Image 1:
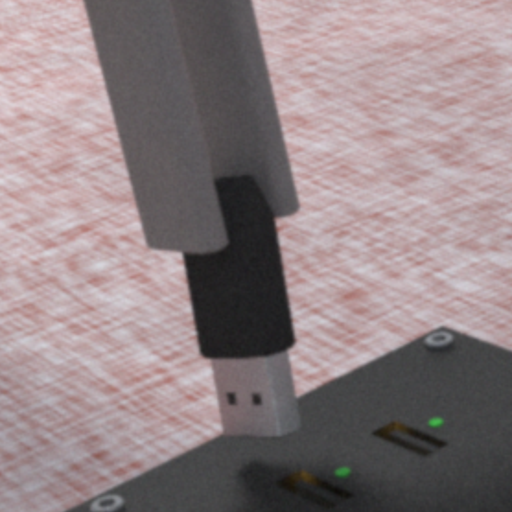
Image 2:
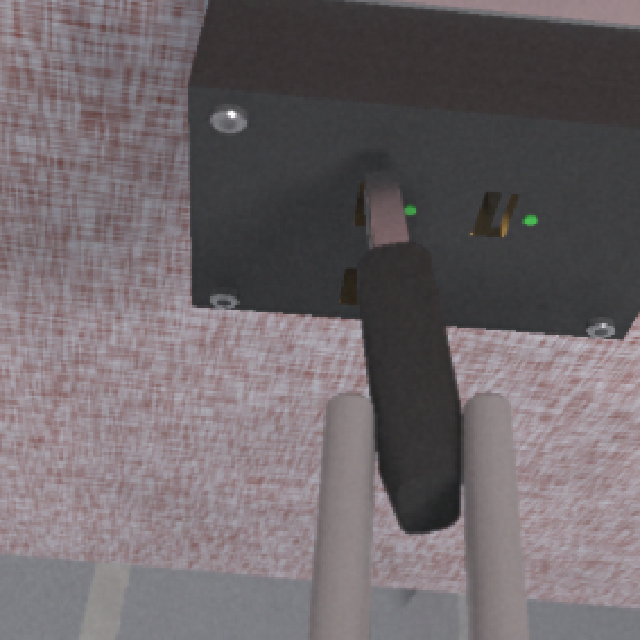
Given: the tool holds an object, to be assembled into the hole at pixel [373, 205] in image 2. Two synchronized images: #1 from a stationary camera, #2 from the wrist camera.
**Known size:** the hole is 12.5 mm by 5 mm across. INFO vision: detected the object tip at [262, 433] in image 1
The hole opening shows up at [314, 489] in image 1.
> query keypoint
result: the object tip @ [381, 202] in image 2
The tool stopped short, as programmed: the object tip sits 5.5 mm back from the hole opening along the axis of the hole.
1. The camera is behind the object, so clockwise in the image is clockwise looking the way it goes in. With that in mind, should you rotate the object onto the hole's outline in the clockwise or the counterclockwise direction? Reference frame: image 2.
Rotate it in the clockwise direction.
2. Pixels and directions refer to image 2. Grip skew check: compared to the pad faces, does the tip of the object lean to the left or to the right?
left
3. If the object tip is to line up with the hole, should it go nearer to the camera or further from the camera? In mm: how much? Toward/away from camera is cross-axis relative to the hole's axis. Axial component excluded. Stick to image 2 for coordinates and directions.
11 mm further
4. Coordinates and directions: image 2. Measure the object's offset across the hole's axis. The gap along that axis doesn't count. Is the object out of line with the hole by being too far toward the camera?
Yes
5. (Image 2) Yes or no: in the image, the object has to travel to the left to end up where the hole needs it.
Yes
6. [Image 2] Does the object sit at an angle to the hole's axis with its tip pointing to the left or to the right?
left
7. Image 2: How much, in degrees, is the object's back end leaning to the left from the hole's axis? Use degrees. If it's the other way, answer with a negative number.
-9.7
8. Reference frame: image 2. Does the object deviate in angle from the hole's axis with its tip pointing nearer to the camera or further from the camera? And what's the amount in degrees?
12.9° further
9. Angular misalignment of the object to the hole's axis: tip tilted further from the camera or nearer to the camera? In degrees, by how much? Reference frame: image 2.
12.9° further
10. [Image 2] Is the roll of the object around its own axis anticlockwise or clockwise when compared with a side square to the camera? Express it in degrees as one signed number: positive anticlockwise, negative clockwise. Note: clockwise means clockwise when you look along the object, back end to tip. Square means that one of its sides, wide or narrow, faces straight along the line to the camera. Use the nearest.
-4.7
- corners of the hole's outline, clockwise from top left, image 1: [272, 483], [300, 469], [355, 494], [328, 509]
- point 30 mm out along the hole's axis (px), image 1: [282, 296]
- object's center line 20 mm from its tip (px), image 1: [239, 297]
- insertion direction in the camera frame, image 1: [0.07, 0.91, 0.40]
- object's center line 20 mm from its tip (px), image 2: [404, 342]
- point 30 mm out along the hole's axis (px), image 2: [360, 444]
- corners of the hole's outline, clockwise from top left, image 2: [360, 180], [395, 183], [385, 228], [352, 225]
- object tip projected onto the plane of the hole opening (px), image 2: [383, 164]
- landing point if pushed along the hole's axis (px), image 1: [268, 466]
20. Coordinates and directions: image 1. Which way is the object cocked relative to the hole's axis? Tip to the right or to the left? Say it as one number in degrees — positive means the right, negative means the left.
+0.2
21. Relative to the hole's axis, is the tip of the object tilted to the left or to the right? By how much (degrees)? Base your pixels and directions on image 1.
0.2° right
